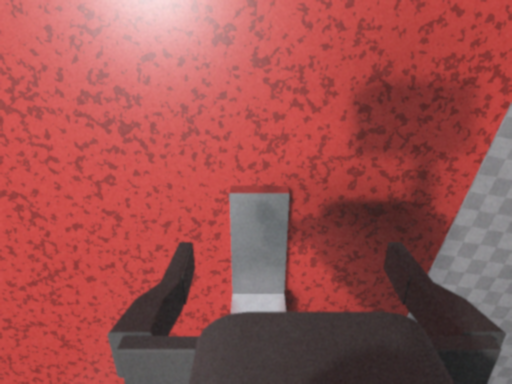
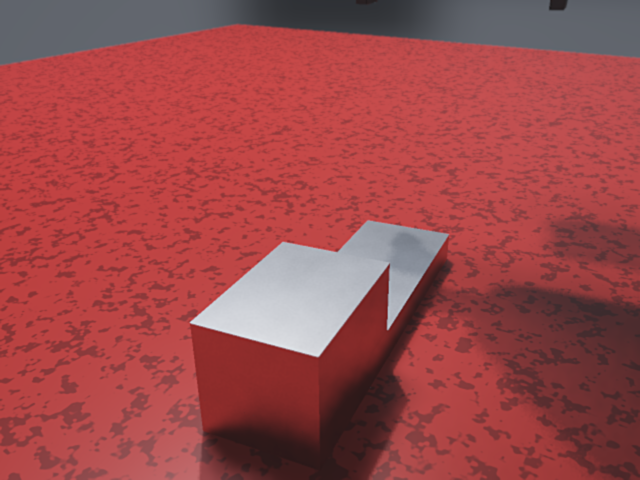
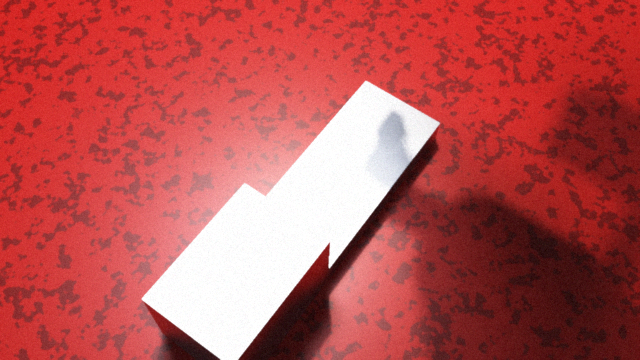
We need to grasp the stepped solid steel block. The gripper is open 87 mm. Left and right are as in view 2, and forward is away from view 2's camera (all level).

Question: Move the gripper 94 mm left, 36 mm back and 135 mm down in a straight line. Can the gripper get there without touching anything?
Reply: No
